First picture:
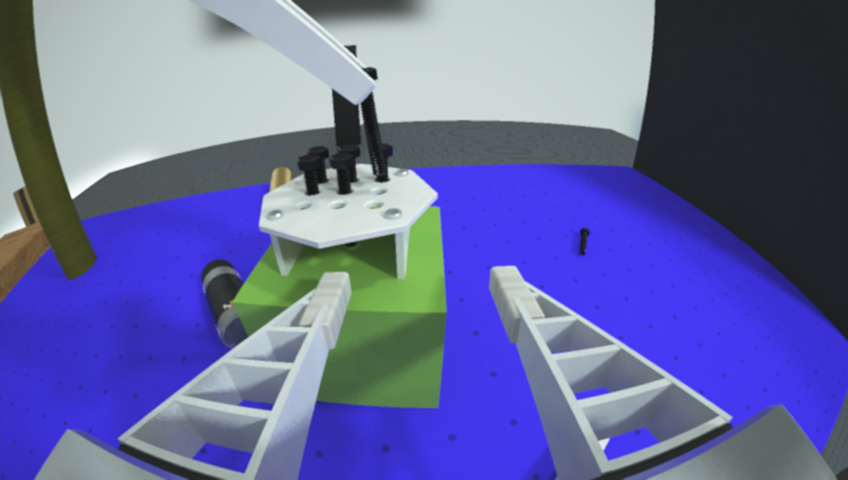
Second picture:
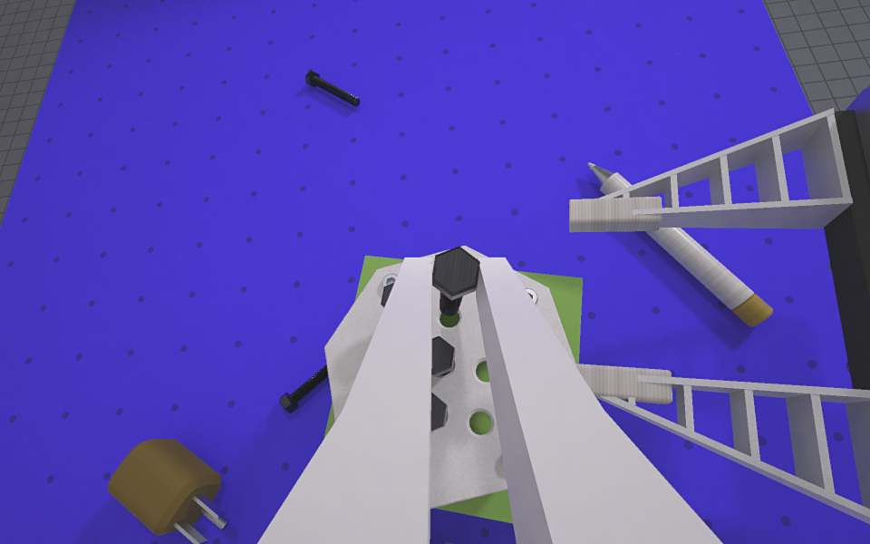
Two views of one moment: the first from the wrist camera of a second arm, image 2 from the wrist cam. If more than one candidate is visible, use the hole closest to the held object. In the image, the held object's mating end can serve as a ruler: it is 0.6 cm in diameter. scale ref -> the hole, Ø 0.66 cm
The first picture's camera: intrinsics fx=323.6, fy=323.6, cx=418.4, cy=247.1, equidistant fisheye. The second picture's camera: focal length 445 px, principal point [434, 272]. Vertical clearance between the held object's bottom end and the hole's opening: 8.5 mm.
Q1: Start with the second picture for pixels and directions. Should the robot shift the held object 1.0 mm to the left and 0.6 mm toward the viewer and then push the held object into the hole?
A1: No. Swing the held object's back end 5° to the left and 8° away from the viewer, pivoting on its lower end. Then make that move, and guide it straight in.

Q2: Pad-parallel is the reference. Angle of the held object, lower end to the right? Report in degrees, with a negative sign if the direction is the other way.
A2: 0
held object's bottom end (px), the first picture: [379, 172]
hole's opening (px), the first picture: [378, 190]
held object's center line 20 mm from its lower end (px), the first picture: [371, 128]
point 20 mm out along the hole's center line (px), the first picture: [376, 145]
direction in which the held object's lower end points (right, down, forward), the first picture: [0.10, 0.76, 0.65]
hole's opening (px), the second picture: [449, 317]
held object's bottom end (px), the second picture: [449, 306]
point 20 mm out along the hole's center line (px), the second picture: [442, 298]
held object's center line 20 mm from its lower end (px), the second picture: [451, 293]
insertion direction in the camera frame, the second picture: [0.12, 0.35, 0.93]
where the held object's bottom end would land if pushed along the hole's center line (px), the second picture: [451, 314]
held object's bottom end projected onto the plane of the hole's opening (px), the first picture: [380, 191]
